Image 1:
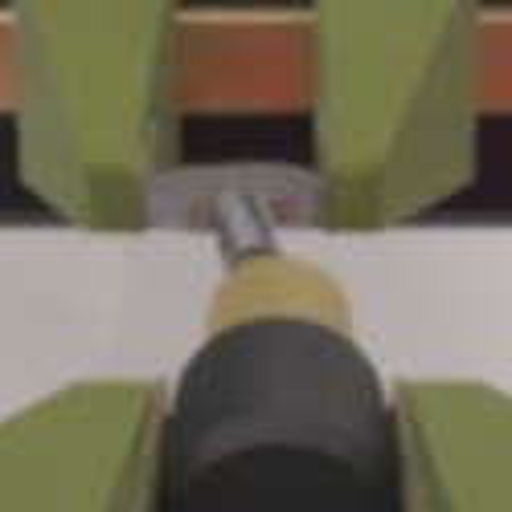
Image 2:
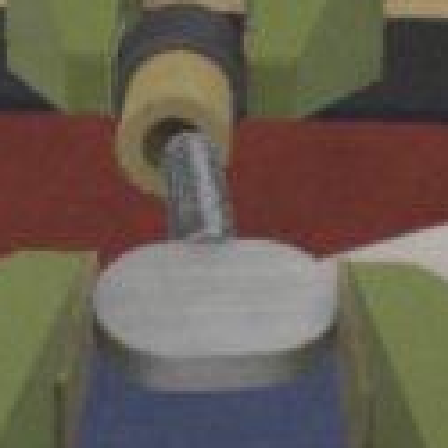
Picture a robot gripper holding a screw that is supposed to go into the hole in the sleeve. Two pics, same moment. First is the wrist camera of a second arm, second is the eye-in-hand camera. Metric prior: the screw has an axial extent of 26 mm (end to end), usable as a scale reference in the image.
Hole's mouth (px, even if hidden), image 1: (279, 320)
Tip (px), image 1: (256, 271)
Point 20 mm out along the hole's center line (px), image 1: (279, 211)
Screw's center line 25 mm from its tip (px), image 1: (229, 182)
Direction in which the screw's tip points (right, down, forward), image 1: [0.13, 0.13, -0.98]
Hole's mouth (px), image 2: (173, 147)
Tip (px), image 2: (190, 155)
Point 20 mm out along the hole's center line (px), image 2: (159, 266)
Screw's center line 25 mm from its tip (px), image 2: (224, 363)
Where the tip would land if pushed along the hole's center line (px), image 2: (192, 132)
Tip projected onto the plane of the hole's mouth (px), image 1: (255, 301)

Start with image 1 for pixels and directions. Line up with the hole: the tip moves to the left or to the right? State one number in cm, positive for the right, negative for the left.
0.17

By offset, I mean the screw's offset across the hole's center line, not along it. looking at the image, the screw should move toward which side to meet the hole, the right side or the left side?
the right side

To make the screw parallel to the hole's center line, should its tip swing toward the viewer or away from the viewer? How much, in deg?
Away, 6°

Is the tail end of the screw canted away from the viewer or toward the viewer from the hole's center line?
Away

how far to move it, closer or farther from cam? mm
farther, 1.5 mm

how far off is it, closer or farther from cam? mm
closer, 1.5 mm

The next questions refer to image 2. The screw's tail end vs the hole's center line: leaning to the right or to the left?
Right

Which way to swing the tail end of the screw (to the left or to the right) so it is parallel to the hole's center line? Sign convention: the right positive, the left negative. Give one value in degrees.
-8
